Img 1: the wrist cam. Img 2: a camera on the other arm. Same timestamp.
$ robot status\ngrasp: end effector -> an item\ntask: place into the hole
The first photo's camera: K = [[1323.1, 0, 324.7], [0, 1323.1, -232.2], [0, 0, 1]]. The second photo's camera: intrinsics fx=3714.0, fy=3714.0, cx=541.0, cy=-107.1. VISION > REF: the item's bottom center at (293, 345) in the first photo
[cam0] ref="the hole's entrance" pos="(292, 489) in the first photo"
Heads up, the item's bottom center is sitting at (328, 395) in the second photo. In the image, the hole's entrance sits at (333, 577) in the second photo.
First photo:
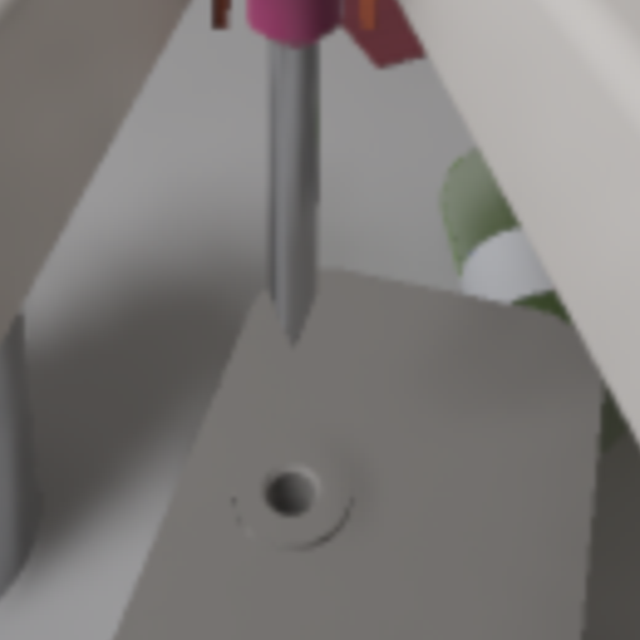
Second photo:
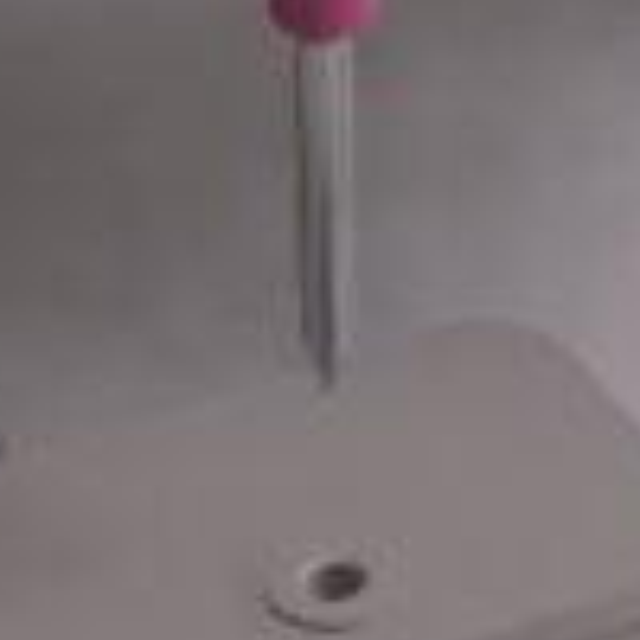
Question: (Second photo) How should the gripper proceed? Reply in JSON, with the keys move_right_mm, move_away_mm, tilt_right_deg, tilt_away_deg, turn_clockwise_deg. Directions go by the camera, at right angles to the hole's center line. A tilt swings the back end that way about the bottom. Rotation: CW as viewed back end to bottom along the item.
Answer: {"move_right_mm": 0.0, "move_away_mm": 0.0, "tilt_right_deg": 0, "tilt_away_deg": 0, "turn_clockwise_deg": 0}
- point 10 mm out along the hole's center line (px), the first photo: (292, 421)
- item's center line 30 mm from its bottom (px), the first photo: (294, 100)
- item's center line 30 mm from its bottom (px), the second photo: (323, 106)
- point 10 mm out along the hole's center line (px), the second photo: (331, 489)
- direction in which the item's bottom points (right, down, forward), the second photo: [-0.01, 0.87, 0.49]
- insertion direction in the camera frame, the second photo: [-0.01, 0.87, 0.49]
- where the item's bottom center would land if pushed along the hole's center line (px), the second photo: (332, 577)
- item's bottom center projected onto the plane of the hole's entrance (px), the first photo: (292, 489)
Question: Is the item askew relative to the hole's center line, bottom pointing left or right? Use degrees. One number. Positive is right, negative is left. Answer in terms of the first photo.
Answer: 0.0
